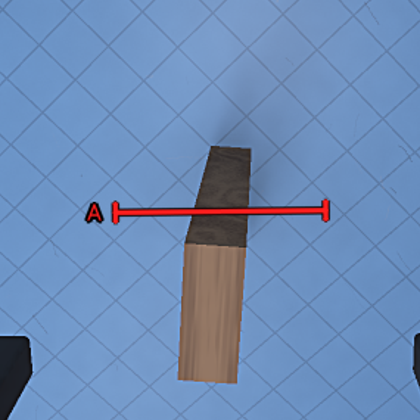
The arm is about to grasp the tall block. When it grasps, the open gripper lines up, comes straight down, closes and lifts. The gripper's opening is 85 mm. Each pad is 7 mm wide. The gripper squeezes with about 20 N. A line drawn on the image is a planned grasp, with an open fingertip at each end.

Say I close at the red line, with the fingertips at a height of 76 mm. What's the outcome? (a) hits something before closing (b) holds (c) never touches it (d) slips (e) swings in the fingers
b
